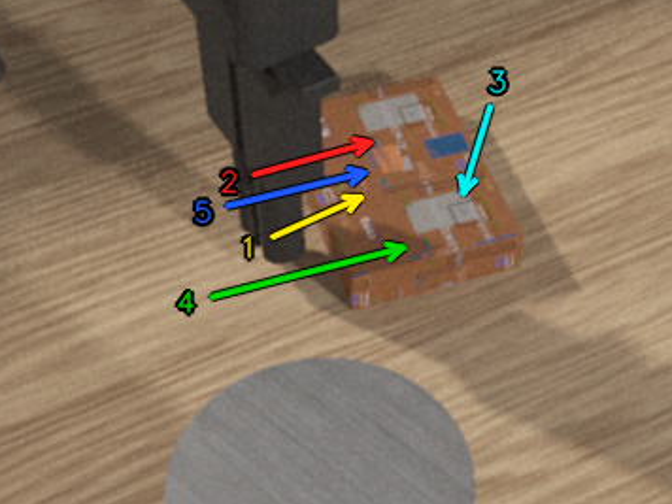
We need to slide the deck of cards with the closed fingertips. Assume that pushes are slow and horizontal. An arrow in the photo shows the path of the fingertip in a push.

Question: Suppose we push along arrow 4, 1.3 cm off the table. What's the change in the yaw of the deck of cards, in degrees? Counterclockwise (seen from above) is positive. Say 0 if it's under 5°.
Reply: 26
